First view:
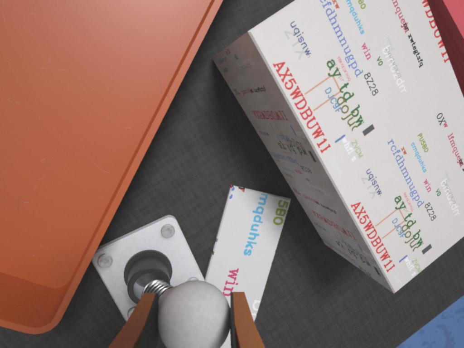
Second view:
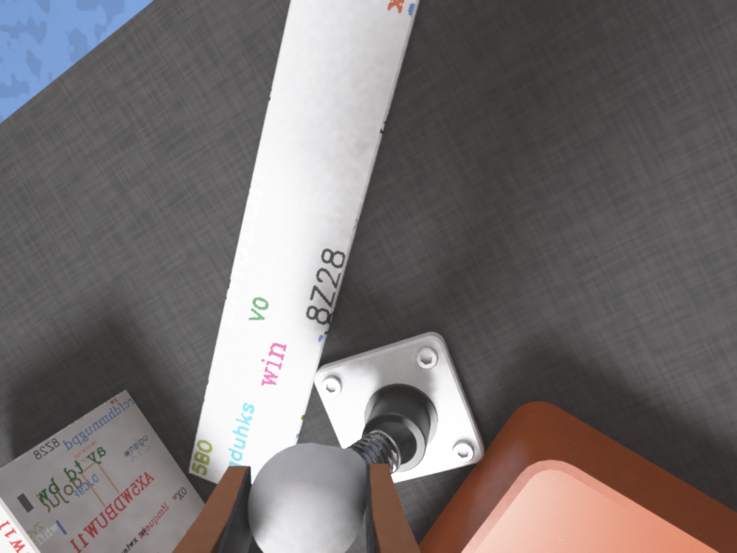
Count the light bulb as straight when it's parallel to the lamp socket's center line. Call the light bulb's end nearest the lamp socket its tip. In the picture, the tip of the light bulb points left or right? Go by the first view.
left
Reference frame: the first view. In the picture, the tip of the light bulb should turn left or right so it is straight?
right
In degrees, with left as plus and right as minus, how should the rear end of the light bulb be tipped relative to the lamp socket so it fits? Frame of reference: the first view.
+30°
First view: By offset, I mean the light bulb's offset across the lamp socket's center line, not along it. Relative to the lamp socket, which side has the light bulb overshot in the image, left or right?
Right
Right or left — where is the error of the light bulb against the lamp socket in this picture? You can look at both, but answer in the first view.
Right
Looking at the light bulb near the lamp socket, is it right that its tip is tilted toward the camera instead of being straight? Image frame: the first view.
No
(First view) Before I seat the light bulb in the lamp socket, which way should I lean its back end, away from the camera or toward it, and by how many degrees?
Away from the camera, by 2 degrees.
